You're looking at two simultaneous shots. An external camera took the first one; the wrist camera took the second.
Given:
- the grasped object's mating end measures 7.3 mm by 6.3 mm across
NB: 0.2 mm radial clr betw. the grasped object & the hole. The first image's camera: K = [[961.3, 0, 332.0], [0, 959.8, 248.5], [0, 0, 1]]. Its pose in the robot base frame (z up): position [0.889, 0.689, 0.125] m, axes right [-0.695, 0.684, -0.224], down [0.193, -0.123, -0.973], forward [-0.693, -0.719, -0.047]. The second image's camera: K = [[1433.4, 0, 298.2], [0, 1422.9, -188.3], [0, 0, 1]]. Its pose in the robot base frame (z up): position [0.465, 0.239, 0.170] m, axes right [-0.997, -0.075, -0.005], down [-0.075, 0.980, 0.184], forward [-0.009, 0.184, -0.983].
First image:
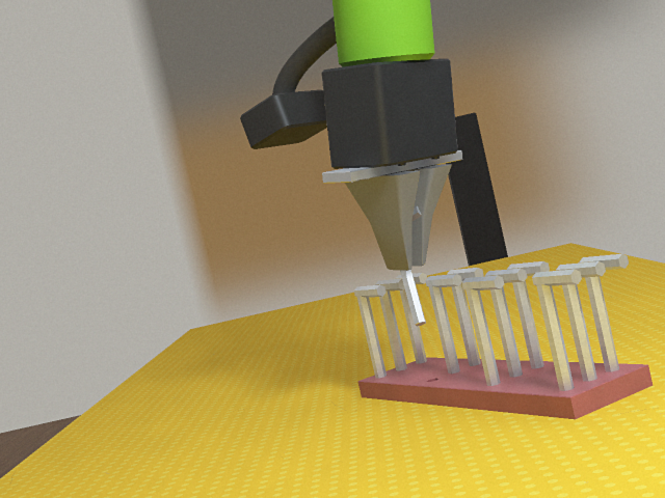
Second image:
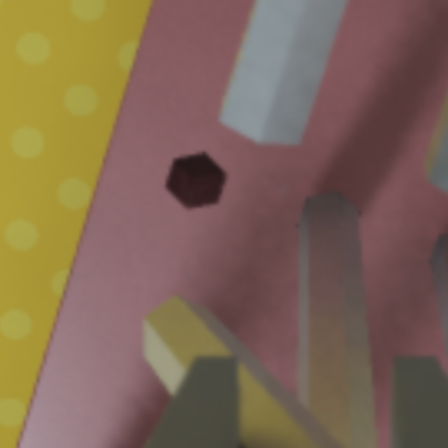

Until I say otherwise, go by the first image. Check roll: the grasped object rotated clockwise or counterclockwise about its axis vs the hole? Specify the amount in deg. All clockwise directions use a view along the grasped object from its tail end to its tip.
counterclockwise, 17 degrees

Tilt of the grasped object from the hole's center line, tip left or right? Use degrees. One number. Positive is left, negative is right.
-2

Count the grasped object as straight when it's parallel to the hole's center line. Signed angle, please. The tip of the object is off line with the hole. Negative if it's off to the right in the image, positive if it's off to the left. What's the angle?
-2°

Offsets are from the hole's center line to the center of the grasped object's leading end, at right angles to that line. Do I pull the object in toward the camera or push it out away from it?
Pull it in toward the camera, 0.7 mm.

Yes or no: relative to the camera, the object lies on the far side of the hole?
Yes

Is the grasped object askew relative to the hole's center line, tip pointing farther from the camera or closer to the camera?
closer

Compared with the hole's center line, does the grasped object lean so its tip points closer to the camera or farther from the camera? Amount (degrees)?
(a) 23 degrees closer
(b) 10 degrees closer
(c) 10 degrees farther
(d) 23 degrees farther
a
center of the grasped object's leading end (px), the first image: [420, 324]
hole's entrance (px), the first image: [432, 380]
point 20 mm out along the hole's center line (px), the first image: [425, 347]
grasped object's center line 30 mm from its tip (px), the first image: [407, 277]
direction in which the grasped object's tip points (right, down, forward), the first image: [0.22, 0.91, -0.36]
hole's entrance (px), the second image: [196, 180]
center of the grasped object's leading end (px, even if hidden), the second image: [176, 331]
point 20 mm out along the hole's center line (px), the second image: [181, 264]
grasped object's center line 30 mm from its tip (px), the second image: [257, 429]
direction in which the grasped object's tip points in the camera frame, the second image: [-0.29, 0.10, 0.95]
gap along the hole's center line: 33.6 mm
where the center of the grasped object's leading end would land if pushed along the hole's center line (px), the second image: [201, 178]
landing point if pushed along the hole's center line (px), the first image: [433, 379]
